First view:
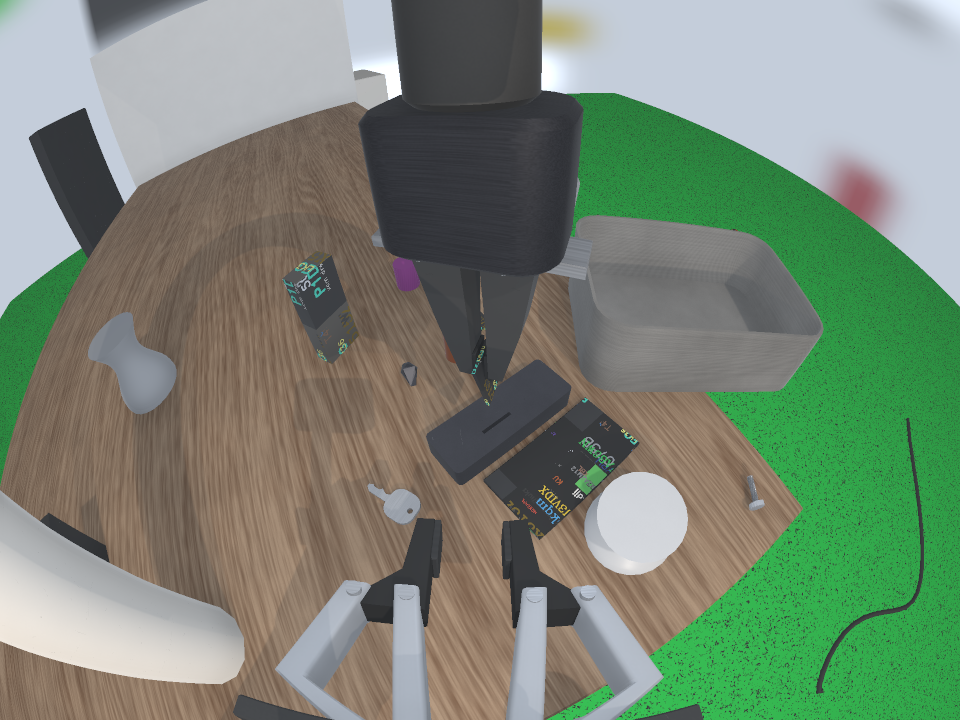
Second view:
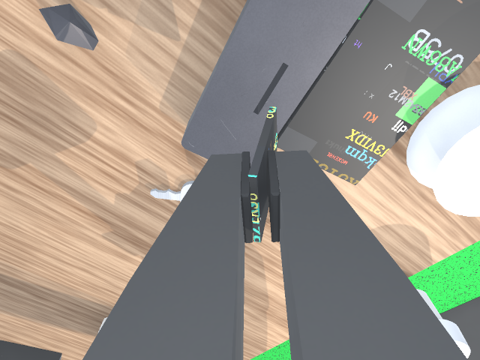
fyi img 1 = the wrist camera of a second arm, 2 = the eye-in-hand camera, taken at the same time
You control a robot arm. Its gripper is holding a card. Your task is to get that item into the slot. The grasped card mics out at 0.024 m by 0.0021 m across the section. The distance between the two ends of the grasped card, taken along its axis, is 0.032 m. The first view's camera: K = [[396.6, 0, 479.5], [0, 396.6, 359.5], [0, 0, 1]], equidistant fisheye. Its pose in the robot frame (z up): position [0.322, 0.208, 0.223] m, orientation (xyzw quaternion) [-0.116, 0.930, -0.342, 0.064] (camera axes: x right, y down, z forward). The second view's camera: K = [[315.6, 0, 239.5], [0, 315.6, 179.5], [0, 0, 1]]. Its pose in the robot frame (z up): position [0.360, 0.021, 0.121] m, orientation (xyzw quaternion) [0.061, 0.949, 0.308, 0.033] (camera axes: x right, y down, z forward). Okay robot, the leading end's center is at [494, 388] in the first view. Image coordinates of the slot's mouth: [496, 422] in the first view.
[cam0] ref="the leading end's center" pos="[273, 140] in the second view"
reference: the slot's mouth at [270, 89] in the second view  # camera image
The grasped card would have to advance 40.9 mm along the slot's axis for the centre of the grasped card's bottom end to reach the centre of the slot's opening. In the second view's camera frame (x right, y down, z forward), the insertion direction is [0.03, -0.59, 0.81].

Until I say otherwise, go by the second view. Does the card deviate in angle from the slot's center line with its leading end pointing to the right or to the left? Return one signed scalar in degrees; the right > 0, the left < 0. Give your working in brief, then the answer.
Leading end at [273, 140]
30 mm back along its center line: [256, 206]
If it were straight, that would be at [281, 199]
The difference has a component of 25.9 px to the left
At about 4.01 px/mm, that's 25.9 / 4.01 = 6.5 mm
Its back end leans asin(6.5 / 30) = 13° that way, so its leading end points to the right
Answer: 13

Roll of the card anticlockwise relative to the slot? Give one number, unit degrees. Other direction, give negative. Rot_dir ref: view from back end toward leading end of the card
32

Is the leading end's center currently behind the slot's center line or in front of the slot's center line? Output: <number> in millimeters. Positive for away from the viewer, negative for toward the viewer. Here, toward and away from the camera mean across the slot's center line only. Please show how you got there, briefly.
The second view: leading end at [273, 140], slot at [270, 89]
The first view: leading end at [494, 388], slot at [496, 422]
Let g be the gap along the axis, d the offset away from the second view's camera, and s the offset to the right in the second view
s ≈ -1.1 mm
In the second view it looks 15.6 mm out along the axis: 0.35 g + 0.94 d + 0.01 s = 15.6
In the first view it looks 20.4 mm out along the axis: 0.52 g - 0.84 d - 0.17 s = 20.4
Solving: g = 41.0 mm, d = 1.3 mm
Answer: 1.3

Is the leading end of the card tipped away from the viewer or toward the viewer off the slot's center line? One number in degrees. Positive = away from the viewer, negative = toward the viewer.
-4

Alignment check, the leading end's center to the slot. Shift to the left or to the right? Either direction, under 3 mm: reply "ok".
ok

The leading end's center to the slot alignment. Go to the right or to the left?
Right
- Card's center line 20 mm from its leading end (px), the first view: [485, 368]
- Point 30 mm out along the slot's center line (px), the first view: [496, 397]
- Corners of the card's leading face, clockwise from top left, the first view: [498, 372], [501, 372], [490, 405], [486, 405]
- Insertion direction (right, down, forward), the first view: [0.04, 0.65, 0.76]
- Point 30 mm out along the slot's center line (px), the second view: [274, 120]
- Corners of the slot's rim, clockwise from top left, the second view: [283, 62], [288, 65], [258, 114], [253, 112]
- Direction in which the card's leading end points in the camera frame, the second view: [0.22, -0.66, 0.72]
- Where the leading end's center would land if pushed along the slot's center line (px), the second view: [268, 93]
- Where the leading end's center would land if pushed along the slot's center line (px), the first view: [494, 424]

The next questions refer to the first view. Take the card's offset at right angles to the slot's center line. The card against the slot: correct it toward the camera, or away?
away

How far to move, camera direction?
1.1 mm away from the camera.
